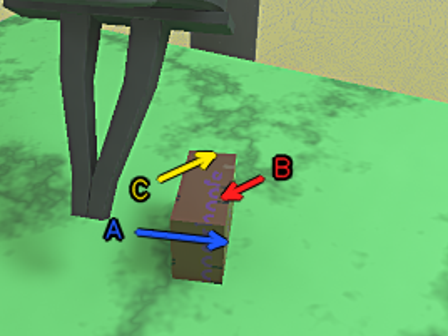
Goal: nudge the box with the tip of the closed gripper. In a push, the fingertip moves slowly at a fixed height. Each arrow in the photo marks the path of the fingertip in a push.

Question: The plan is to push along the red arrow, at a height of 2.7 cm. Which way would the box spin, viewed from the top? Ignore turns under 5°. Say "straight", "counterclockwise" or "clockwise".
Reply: counterclockwise
